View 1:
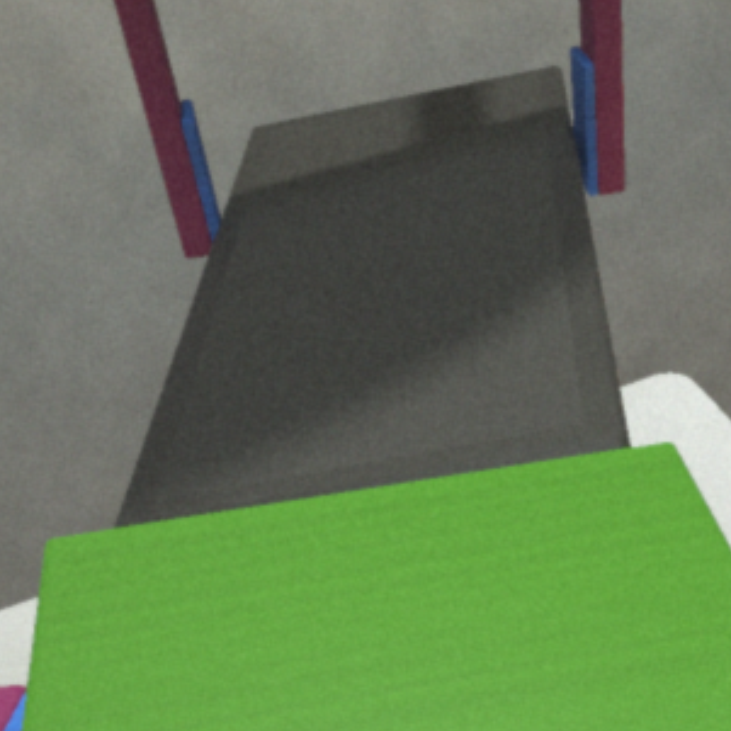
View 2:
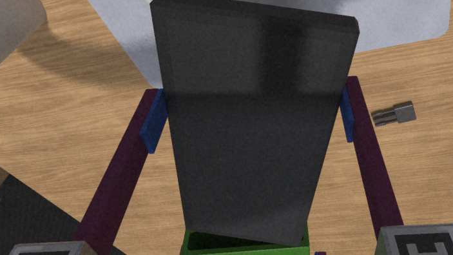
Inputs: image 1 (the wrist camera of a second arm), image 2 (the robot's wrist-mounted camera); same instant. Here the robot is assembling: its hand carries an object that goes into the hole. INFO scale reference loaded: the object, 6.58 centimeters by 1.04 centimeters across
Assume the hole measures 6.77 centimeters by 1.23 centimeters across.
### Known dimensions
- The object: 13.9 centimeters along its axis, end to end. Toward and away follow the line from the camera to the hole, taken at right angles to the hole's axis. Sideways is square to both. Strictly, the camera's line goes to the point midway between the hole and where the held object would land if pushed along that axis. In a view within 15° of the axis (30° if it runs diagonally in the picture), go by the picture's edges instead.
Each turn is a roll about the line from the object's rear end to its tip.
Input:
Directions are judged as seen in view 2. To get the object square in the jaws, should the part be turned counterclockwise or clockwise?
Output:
counterclockwise
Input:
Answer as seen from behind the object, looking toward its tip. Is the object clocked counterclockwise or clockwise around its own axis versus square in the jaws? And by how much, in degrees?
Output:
clockwise, 7°
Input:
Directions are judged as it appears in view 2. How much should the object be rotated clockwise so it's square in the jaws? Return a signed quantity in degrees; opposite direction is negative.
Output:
-7
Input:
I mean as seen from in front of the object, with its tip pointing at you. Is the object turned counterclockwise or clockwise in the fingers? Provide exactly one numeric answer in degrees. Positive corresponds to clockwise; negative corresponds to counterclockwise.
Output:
-7
